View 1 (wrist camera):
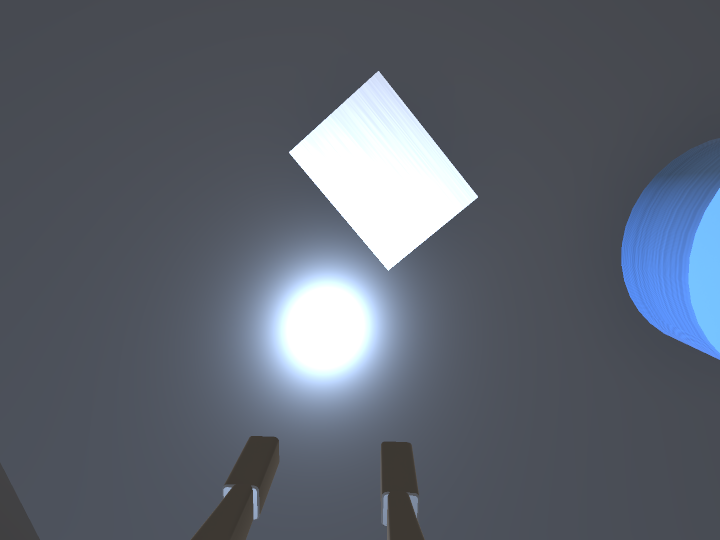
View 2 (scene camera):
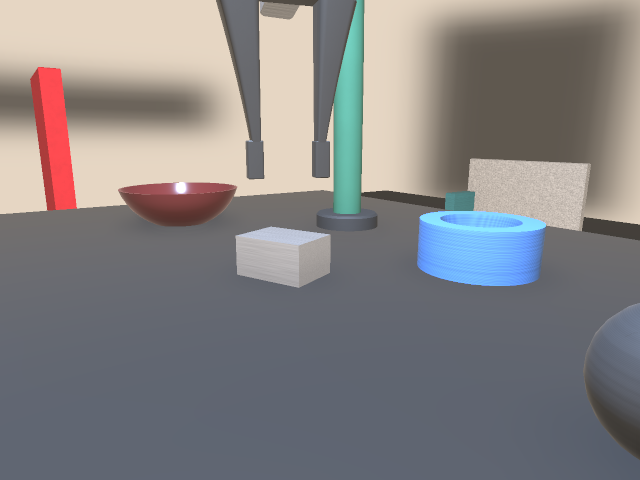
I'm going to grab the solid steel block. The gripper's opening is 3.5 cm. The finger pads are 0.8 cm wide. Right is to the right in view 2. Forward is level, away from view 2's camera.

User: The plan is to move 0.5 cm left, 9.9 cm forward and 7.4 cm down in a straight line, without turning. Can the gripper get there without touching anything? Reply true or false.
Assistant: false
